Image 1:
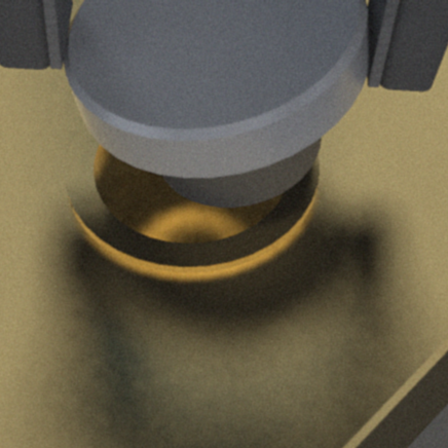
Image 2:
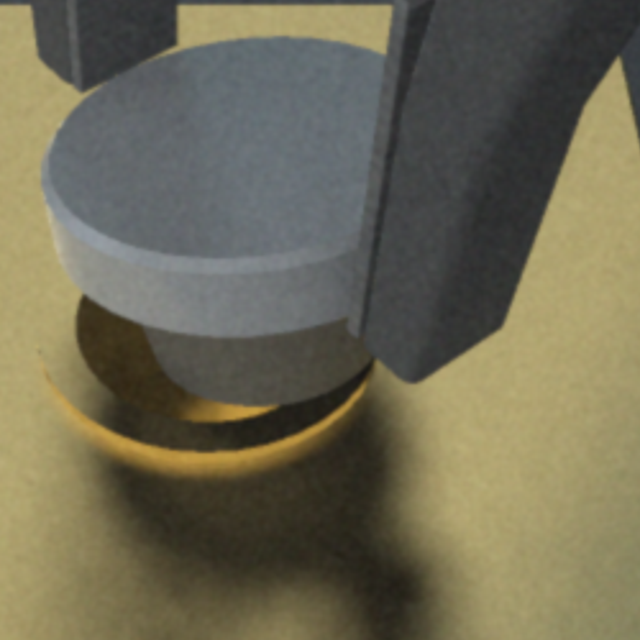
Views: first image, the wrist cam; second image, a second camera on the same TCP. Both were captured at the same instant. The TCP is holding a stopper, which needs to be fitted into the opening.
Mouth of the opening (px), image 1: (191, 164)
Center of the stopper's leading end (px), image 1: (238, 142)
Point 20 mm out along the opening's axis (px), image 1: (186, 65)
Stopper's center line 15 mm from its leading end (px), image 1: (221, 68)
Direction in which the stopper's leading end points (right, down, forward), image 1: [0.19, 0.56, 0.81]
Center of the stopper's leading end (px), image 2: (267, 329)
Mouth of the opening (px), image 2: (209, 319)
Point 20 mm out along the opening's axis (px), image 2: (205, 177)
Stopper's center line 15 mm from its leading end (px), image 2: (255, 212)
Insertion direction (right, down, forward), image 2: [0.01, 0.59, 0.81]
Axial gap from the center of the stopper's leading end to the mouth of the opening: 2.1 mm
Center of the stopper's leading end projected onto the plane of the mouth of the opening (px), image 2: (267, 343)
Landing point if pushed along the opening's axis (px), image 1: (238, 152)
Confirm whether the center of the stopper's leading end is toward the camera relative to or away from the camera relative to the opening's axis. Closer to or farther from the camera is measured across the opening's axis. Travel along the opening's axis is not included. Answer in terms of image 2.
Toward
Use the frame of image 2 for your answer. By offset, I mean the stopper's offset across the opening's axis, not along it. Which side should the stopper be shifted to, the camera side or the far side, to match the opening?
The far side, 3.7 mm.
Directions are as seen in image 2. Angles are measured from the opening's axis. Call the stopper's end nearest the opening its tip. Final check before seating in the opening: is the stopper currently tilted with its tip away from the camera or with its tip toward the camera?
It is tilted with its tip 7° toward the camera.
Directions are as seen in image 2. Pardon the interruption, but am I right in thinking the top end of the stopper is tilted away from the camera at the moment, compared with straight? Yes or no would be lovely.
Yes
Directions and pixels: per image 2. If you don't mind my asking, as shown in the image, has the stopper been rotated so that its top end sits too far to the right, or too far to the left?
Its top end sits 5° too far to the left.
